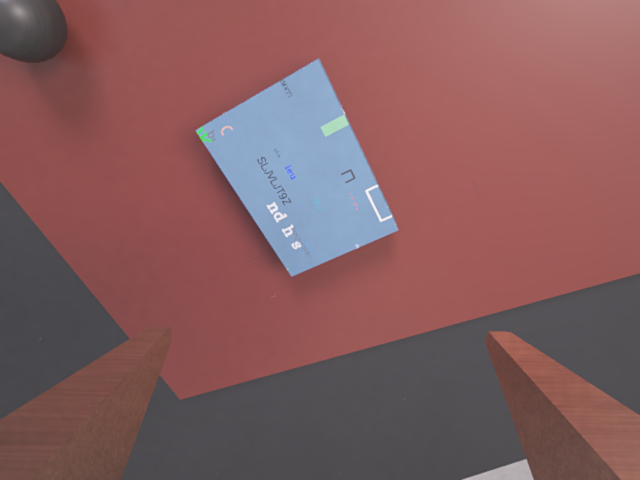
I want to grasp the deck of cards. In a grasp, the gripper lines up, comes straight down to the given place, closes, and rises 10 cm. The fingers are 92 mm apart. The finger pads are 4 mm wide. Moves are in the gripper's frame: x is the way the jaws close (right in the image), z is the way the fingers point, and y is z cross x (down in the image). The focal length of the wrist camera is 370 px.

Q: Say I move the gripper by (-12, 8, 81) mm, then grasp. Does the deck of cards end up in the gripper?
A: No

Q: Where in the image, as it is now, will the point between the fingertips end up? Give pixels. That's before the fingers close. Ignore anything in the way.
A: (304, 233)

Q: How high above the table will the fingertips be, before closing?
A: 12 mm

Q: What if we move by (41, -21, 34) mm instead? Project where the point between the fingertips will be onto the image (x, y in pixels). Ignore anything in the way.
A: (448, 222)

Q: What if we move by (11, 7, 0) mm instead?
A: (363, 353)

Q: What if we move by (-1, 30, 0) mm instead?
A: (323, 404)

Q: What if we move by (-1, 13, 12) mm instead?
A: (325, 339)
